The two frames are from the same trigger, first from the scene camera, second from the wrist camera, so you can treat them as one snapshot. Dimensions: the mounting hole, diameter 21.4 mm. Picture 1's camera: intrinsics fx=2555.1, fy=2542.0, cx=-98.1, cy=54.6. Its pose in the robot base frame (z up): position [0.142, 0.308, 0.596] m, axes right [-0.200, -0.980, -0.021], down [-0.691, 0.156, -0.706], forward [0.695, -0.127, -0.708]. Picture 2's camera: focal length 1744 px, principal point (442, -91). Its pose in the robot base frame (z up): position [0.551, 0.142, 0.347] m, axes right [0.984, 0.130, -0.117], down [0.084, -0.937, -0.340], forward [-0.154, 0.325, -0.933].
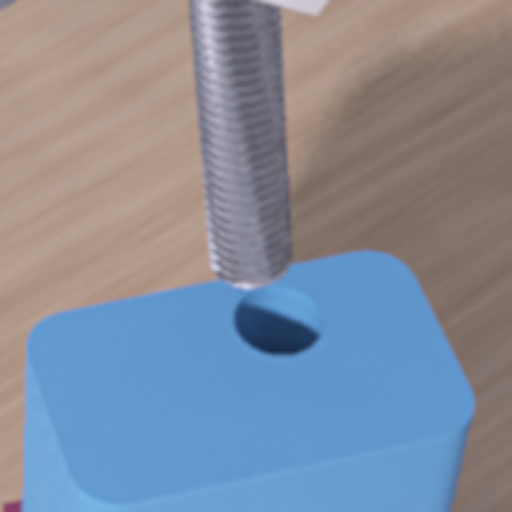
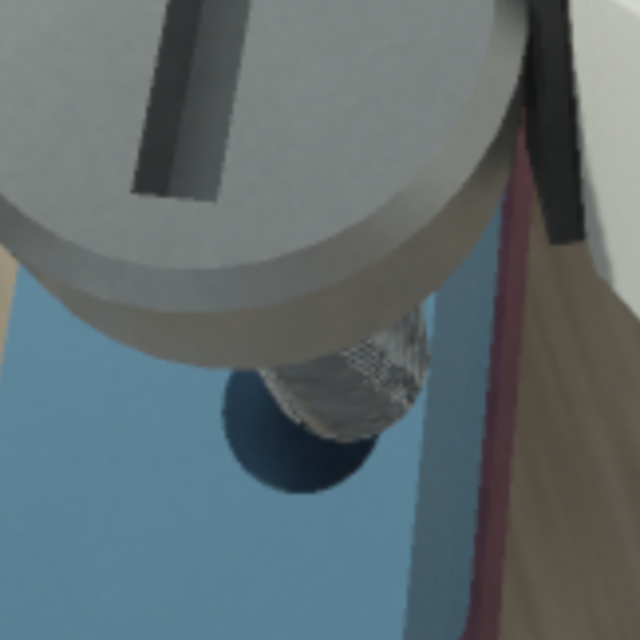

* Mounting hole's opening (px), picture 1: (278, 320)
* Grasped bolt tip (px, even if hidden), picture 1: (251, 260)
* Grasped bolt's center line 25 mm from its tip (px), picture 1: (246, 186)
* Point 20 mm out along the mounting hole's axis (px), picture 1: (285, 267)
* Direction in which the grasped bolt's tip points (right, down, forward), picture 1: [0.13, 0.74, 0.66]
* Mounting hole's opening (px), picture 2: (303, 407)
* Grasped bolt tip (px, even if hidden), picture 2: (349, 359)
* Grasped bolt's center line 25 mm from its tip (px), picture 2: (333, 316)
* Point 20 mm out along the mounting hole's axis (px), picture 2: (270, 395)
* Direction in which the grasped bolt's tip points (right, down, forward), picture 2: [0.02, 0.42, 0.91]
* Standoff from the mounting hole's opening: 15 mm
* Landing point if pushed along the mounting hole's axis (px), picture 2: (368, 371)
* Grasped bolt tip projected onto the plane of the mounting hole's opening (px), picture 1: (246, 300)
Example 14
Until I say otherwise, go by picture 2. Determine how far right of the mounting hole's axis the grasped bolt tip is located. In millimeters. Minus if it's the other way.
+8
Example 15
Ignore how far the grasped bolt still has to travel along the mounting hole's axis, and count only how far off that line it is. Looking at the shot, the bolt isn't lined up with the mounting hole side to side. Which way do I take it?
Left
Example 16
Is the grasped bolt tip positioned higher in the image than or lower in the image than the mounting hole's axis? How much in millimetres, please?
4 mm higher
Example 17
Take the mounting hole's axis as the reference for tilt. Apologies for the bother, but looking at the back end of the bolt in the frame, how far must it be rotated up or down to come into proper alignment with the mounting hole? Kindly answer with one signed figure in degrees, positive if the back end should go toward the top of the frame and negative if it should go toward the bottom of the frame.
-5°
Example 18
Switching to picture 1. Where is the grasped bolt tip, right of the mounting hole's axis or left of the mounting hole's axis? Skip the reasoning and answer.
Left
